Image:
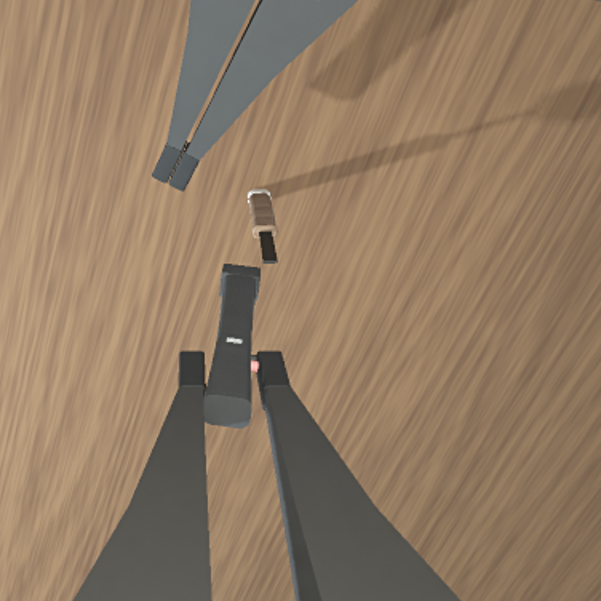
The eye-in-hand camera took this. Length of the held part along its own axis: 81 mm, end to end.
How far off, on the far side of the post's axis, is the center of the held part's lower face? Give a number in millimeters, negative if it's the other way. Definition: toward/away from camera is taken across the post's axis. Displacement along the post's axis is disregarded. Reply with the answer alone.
+3.7

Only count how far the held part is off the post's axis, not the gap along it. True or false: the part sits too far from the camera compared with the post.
True

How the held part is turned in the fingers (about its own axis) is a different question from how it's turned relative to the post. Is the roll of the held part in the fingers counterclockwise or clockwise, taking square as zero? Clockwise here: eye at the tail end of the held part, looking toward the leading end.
clockwise

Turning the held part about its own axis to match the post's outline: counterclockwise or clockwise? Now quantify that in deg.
8° counterclockwise

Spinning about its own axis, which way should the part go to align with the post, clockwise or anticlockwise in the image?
It should go anticlockwise.

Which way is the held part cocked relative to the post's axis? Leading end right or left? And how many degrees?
4° right

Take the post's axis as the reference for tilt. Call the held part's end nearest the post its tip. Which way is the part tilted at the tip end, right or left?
Right

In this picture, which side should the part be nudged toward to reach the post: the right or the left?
It should be nudged toward the right.

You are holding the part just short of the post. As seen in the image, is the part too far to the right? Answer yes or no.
No

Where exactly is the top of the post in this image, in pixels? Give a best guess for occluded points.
(270, 262)

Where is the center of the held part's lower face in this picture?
(240, 277)

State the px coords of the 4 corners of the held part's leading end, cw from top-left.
(223, 262), (261, 267), (257, 291), (220, 286)

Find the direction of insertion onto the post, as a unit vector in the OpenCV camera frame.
[0.05, -0.41, 0.91]

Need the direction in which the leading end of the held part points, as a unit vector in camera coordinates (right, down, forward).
[0.11, -0.42, 0.90]

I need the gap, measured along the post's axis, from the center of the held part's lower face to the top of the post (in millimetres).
1.8

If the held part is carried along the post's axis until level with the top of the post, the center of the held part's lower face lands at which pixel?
(240, 275)

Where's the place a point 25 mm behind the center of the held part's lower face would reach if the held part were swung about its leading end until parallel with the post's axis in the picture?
(242, 307)
